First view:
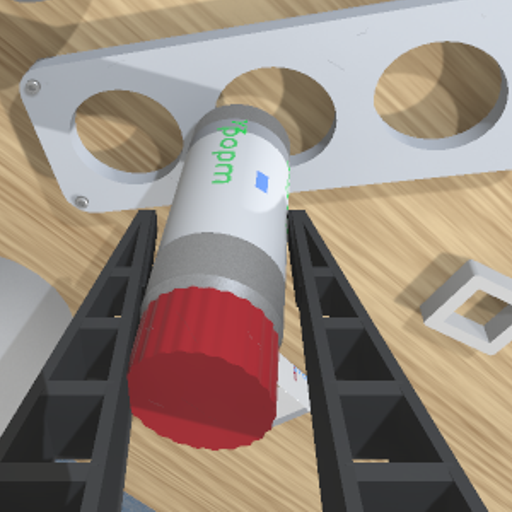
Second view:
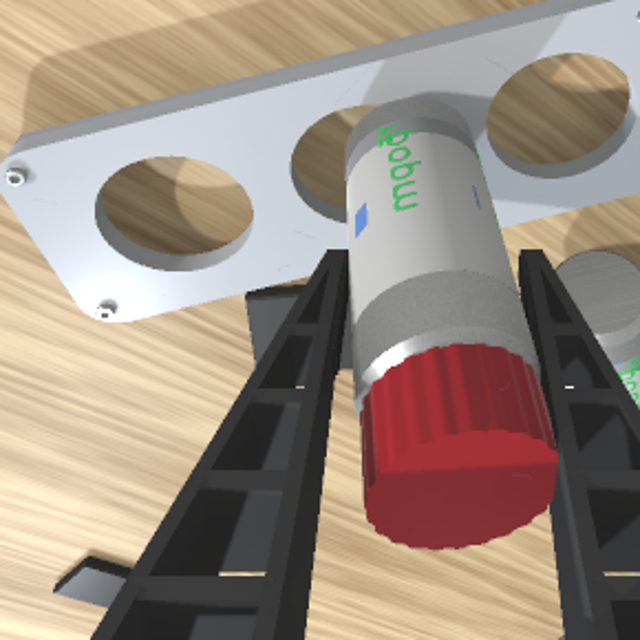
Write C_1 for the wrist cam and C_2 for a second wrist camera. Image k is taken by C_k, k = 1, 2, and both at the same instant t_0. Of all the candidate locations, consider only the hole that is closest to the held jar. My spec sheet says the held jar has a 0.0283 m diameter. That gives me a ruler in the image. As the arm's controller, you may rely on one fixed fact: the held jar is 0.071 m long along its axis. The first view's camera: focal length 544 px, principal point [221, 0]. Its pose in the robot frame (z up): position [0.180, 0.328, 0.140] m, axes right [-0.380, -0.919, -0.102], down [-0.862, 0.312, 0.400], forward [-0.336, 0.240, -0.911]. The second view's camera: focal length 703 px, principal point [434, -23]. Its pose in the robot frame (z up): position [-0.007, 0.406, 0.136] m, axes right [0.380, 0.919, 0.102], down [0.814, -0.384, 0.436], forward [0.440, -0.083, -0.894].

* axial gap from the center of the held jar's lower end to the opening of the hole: 2 mm
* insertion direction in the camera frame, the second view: [-0.10, -0.44, 0.89]
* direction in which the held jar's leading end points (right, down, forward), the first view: [0.14, -0.40, 0.91]
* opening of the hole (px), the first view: [274, 119]
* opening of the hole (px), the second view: [368, 167]

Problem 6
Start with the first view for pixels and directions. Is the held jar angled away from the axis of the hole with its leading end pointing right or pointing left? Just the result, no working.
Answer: right

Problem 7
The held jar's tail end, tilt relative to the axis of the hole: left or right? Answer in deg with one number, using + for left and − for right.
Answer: 2
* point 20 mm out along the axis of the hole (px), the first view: [273, 167]
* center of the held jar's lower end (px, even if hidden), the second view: [409, 144]
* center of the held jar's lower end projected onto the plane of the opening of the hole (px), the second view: [408, 140]
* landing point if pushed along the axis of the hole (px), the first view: [241, 137]
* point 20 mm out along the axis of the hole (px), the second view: [370, 235]
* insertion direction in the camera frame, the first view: [0.10, -0.40, 0.91]
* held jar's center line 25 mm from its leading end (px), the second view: [422, 229]

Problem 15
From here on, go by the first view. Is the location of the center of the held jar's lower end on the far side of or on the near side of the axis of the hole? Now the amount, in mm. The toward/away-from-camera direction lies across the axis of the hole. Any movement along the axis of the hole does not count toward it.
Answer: 7 mm to the far side

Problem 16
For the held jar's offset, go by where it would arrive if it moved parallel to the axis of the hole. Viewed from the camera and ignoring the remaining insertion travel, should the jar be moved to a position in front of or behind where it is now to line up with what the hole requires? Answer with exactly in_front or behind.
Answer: in_front
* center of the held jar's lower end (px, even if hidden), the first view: [241, 141]
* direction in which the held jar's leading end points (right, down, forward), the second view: [-0.14, -0.44, 0.89]
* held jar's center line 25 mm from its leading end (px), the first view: [230, 204]

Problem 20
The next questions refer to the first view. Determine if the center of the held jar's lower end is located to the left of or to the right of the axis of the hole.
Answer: left

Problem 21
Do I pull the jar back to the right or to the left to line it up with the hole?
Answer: right

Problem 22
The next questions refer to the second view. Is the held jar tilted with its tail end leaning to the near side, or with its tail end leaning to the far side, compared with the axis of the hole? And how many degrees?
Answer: 0 deg

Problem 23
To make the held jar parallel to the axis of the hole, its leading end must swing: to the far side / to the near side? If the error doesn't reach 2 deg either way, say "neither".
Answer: neither
